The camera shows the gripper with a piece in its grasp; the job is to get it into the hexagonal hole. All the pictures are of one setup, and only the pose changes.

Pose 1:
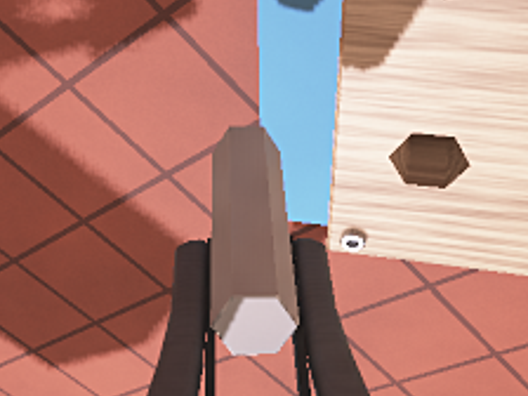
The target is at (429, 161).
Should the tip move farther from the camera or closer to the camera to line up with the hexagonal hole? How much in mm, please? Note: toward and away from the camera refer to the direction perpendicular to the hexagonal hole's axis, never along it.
closer, 3.7 mm

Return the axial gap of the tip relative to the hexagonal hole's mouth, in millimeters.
2.0 mm

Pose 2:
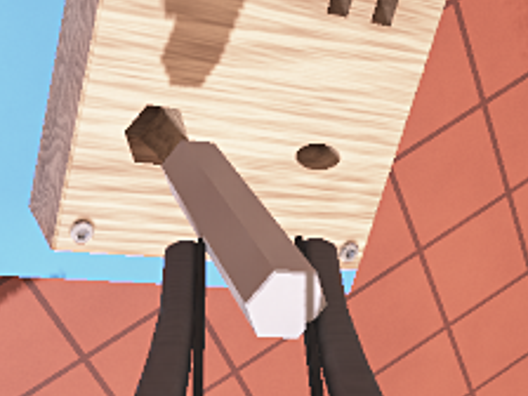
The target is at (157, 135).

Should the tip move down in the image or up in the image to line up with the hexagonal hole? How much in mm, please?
down, 1.6 mm

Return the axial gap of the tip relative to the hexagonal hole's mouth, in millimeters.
23.3 mm

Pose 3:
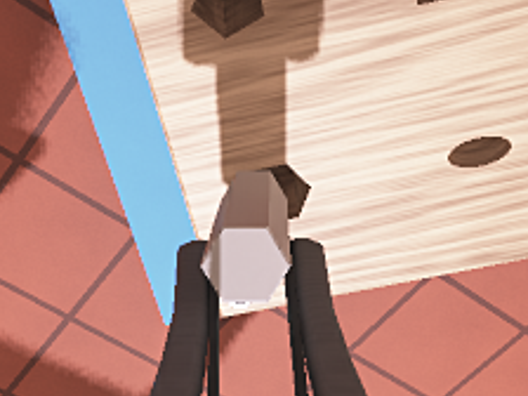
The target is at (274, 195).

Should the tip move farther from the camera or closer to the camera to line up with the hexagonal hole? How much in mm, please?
farther, 1.7 mm

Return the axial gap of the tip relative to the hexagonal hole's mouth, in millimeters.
3.4 mm

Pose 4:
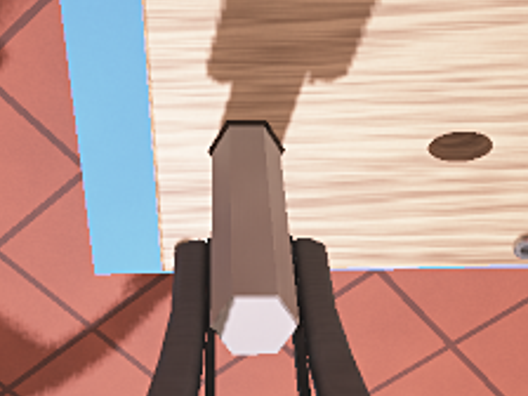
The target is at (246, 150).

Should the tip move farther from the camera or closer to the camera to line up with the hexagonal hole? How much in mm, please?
0.0 mm

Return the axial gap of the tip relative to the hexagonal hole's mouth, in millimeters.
0.2 mm

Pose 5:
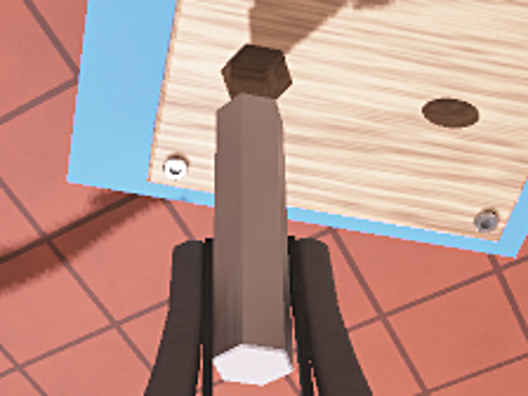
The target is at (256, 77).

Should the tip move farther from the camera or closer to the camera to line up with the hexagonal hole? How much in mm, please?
farther, 0.5 mm

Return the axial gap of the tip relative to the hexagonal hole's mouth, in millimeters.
17.9 mm

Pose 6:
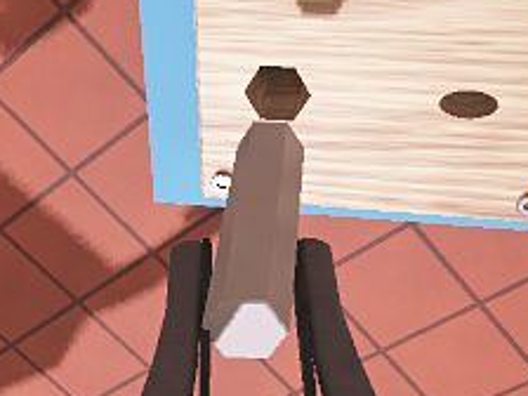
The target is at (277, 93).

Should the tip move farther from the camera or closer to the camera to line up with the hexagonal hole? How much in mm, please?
farther, 3.9 mm

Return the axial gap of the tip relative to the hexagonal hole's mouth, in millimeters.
29.7 mm
